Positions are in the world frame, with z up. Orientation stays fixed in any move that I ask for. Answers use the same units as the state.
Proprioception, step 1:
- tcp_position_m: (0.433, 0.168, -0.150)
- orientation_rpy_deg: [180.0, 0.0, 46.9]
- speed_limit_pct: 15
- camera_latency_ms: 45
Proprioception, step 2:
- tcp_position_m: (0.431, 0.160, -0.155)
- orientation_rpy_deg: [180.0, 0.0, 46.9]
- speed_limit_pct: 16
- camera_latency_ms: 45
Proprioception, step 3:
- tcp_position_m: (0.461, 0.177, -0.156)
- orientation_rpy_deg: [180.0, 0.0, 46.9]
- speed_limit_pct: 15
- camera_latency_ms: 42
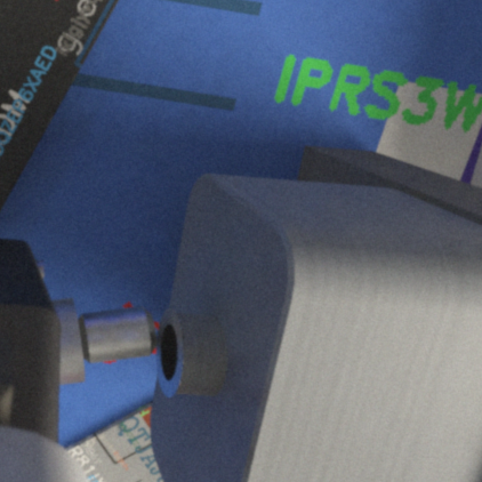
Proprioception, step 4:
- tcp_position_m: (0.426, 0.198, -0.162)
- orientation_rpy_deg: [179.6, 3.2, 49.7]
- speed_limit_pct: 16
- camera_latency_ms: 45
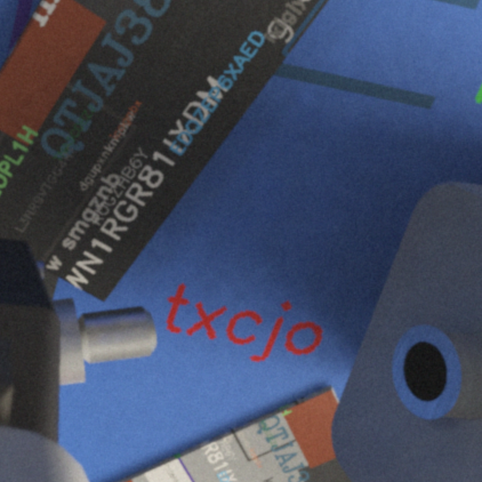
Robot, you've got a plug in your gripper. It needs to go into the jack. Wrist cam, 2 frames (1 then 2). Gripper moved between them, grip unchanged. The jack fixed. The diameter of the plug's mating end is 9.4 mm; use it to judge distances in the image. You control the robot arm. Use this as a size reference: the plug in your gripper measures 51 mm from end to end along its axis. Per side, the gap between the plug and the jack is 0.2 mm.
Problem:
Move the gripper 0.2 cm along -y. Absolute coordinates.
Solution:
(0.426, 0.196, -0.162)
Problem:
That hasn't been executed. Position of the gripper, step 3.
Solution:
(0.461, 0.177, -0.156)
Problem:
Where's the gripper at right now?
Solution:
(0.426, 0.198, -0.162)
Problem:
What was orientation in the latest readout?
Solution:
[179.6, 3.2, 49.7]
